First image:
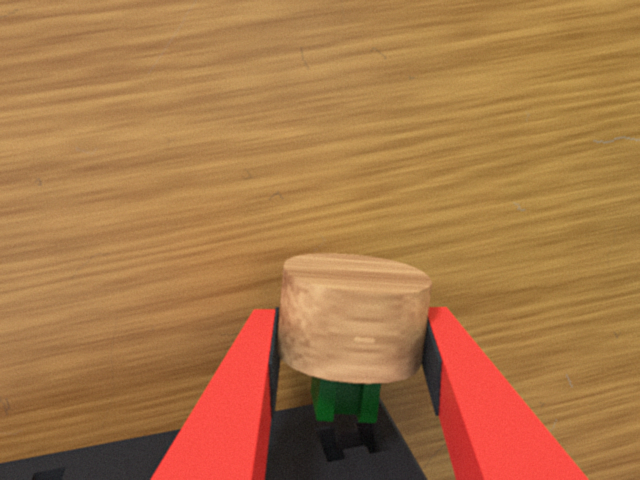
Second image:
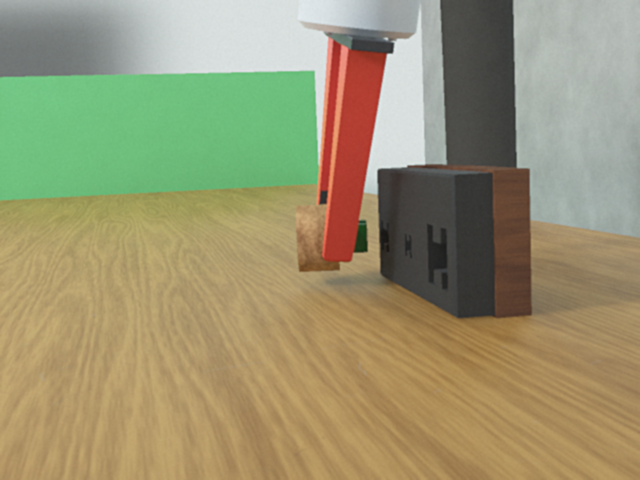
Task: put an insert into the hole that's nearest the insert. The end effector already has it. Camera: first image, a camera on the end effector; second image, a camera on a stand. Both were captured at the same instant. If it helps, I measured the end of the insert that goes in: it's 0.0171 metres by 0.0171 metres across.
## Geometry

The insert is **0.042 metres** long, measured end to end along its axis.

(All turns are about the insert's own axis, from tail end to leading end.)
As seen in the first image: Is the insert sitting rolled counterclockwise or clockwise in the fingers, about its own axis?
counterclockwise
